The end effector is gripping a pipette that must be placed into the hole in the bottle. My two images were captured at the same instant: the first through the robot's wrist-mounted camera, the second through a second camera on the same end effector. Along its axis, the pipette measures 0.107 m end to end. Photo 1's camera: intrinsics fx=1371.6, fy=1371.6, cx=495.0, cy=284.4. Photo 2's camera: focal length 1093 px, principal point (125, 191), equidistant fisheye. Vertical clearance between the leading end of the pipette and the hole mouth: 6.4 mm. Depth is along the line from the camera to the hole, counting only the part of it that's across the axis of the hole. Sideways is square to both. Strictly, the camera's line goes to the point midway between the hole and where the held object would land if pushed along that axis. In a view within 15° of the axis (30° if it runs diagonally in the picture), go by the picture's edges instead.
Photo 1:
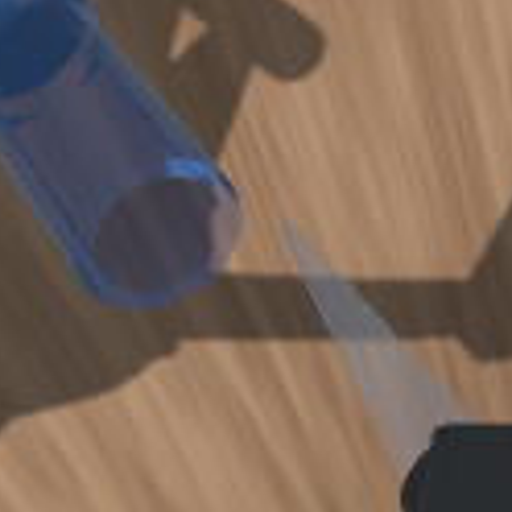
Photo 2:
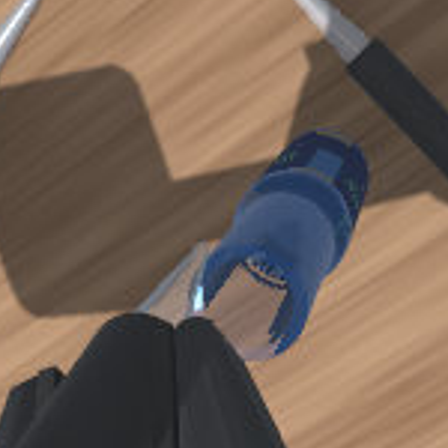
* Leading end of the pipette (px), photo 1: (285, 225)
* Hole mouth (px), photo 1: (160, 236)
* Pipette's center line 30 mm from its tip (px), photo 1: (402, 396)
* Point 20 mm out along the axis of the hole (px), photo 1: (239, 340)
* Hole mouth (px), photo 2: (247, 304)
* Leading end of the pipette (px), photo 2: (204, 246)
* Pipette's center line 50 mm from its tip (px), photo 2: (122, 390)
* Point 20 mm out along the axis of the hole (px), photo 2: (222, 344)
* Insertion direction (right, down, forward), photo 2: [0.28, -0.19, 0.94]
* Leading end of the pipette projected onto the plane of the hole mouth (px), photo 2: (213, 236)
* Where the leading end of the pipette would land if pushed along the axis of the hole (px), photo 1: (259, 196)
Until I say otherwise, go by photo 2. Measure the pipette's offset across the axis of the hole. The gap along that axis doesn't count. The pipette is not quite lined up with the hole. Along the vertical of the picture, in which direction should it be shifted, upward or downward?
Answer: Downward
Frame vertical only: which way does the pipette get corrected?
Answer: Toward the bottom
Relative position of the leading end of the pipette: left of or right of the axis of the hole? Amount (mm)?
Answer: Left, 6 mm
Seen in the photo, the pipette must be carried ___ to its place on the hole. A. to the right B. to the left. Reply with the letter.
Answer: A
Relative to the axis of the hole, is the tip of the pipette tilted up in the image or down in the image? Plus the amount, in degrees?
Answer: Up, 4 degrees
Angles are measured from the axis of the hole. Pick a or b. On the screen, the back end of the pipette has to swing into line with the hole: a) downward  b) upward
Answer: b
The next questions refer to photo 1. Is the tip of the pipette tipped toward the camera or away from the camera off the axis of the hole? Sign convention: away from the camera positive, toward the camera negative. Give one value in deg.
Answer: 2
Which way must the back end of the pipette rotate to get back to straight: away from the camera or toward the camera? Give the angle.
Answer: Away from the camera, 2°
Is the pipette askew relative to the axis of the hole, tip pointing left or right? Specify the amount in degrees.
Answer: Right, 4 degrees
